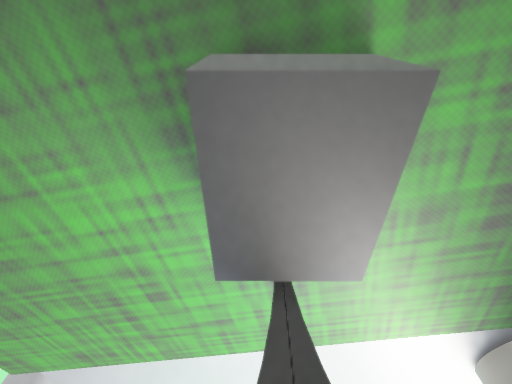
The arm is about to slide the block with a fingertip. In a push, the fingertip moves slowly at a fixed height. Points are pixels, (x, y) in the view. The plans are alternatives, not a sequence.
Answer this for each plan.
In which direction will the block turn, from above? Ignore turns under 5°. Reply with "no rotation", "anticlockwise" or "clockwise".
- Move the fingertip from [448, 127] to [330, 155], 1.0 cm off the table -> no rotation
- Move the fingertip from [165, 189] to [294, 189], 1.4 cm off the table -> anticlockwise
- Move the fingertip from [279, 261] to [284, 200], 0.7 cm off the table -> no rotation
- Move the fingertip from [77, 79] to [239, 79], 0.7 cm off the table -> clockwise
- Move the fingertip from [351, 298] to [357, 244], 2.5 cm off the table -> anticlockwise
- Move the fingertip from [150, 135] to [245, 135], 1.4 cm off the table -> clockwise
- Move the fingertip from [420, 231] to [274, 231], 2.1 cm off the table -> clockwise
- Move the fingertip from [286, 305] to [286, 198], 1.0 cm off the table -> no rotation
